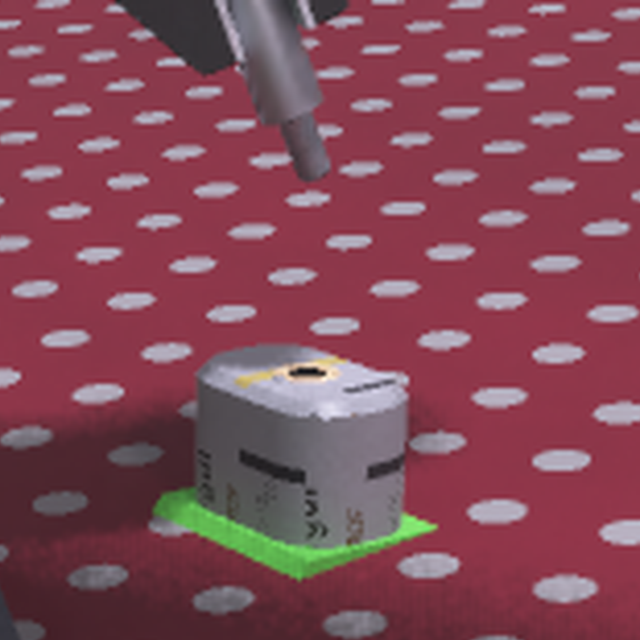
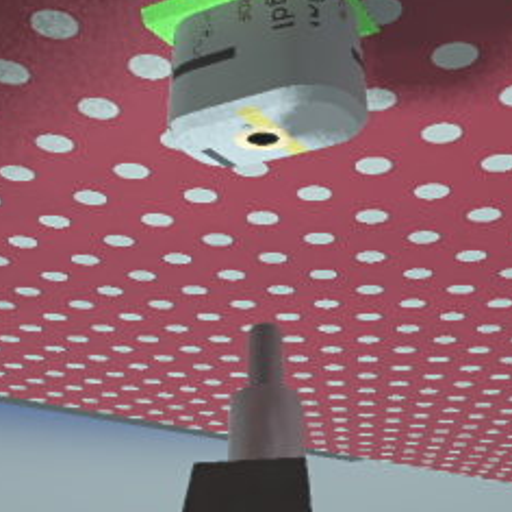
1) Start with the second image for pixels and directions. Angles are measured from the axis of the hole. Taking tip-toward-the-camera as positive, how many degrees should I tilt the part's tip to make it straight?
22 degrees
